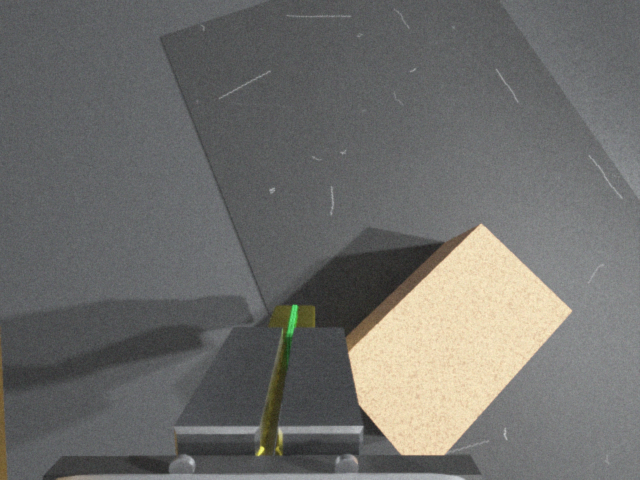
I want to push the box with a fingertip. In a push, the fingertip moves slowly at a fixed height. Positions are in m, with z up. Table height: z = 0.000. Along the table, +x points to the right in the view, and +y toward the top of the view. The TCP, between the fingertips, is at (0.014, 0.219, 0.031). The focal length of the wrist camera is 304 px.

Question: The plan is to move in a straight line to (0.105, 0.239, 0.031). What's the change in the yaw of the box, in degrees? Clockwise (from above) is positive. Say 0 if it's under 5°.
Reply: 13

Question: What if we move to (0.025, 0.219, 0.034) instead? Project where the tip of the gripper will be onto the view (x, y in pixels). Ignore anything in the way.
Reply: (315, 319)

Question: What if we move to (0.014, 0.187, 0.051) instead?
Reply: (290, 397)

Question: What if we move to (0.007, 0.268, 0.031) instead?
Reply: (284, 227)
